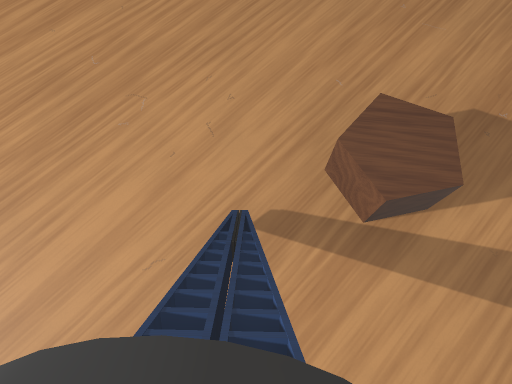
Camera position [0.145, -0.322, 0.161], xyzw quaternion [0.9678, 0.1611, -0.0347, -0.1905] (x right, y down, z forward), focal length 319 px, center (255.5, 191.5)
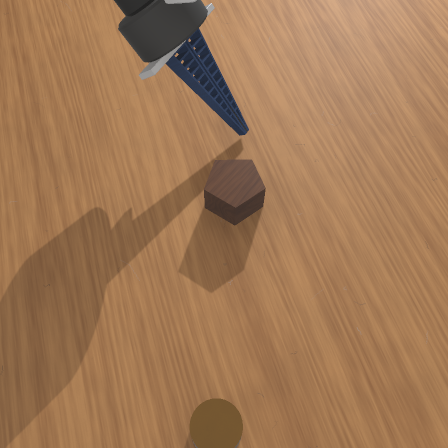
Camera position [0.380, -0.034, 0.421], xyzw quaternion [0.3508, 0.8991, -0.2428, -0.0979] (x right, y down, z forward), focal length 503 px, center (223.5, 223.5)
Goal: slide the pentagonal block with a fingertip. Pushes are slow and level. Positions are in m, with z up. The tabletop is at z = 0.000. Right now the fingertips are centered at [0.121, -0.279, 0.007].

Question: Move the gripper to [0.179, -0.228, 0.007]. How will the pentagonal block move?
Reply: It slides, and turns clockwise by about 15° (seen from above).

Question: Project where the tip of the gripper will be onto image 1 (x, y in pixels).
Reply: [374, 165]

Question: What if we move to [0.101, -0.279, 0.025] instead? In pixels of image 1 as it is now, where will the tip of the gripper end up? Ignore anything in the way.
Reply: [198, 193]

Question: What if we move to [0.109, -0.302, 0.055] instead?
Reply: [178, 224]
